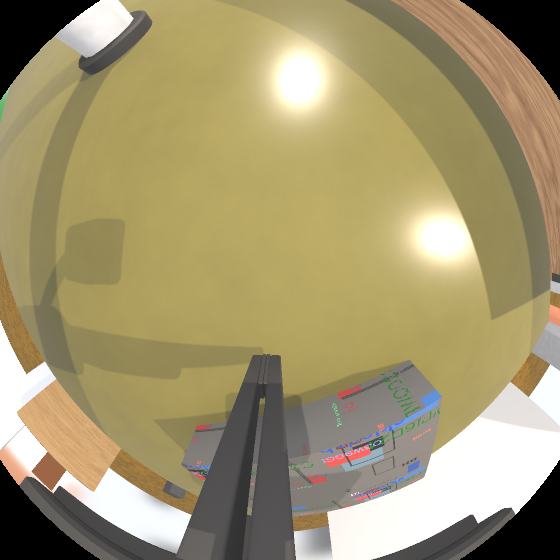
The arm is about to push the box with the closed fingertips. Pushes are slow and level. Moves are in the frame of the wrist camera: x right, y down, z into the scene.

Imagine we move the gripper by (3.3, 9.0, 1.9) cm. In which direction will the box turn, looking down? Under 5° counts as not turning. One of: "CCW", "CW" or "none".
none

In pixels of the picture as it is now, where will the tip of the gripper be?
(311, 446)
